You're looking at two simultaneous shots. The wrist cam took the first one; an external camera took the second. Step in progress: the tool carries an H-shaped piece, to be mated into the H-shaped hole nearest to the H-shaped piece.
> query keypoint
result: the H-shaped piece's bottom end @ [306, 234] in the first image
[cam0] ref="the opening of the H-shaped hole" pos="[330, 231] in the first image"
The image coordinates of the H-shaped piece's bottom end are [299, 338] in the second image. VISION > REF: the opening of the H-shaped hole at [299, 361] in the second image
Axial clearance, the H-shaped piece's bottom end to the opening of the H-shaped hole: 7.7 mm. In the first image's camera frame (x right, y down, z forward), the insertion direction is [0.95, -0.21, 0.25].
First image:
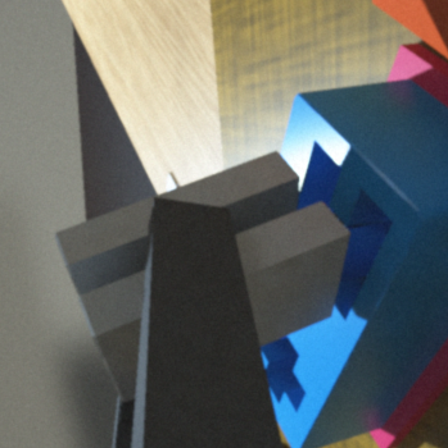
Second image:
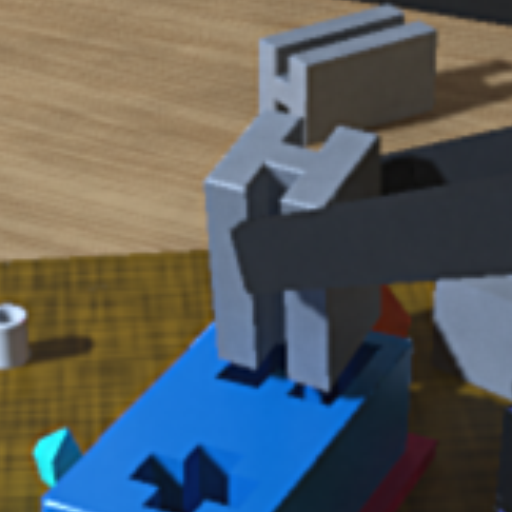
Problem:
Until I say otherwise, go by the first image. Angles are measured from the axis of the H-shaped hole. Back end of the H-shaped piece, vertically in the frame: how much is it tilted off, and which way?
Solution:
10°, down

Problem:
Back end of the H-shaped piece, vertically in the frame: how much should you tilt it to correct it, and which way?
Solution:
10°, up

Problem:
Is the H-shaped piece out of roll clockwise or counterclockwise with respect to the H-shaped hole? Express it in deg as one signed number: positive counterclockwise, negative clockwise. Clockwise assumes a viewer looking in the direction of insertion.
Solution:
-2

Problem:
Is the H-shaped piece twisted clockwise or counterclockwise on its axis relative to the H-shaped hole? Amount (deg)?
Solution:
Clockwise, 2°

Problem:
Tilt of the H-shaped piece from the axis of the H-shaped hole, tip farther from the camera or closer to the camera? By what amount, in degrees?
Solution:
Closer, 7°

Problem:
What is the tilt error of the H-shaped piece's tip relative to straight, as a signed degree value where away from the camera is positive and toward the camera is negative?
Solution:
-7°

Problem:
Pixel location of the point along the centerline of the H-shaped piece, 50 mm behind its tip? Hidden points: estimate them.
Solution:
[142, 299]

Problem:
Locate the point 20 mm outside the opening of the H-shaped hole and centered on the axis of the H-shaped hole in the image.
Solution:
[267, 244]

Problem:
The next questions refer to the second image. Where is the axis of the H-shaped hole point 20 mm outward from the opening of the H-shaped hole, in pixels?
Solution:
[300, 302]

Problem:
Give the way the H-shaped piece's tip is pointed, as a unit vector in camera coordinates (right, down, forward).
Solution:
[0.13, 0.68, 0.72]

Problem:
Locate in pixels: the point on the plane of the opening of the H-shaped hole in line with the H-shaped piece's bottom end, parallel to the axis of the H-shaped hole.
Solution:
[299, 360]

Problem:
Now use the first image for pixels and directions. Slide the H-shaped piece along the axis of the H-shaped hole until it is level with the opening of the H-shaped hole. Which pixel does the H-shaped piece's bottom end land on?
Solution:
[330, 229]
